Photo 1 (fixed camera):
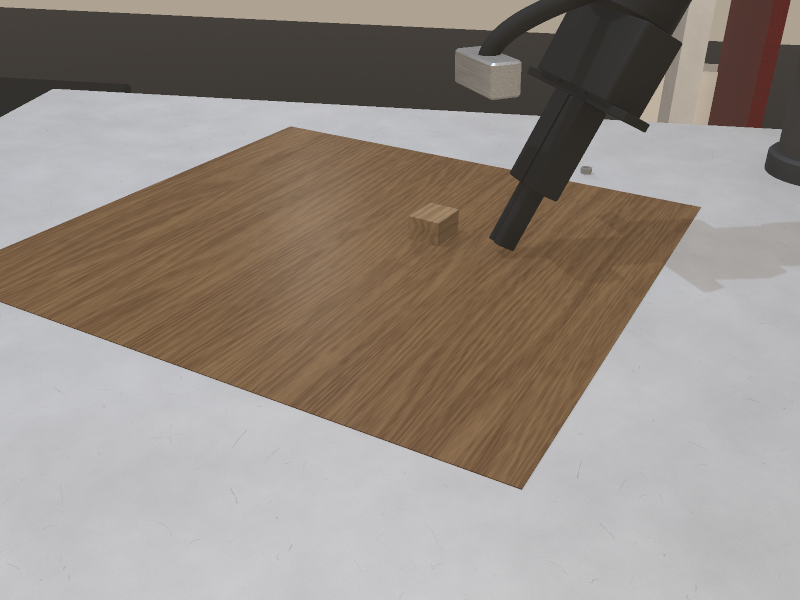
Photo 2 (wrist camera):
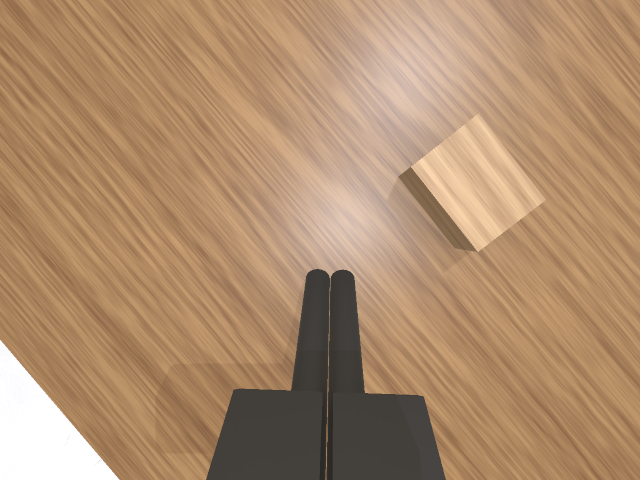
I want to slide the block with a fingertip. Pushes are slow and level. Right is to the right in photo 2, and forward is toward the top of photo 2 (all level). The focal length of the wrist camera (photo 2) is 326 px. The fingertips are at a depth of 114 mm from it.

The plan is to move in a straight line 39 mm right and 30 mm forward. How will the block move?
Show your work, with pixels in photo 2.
The push goes from (329, 289) to (443, 204).
In photo 2, it goes mostly right.
The center of mass is at (465, 187).
The push's line passes through the center of mass.
Pushing right, through the center of mass, slides it with almost no turn.
Answer: It slides along with almost no turn.

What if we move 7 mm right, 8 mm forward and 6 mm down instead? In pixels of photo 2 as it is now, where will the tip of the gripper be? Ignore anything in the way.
(348, 264)

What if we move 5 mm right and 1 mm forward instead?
(344, 286)
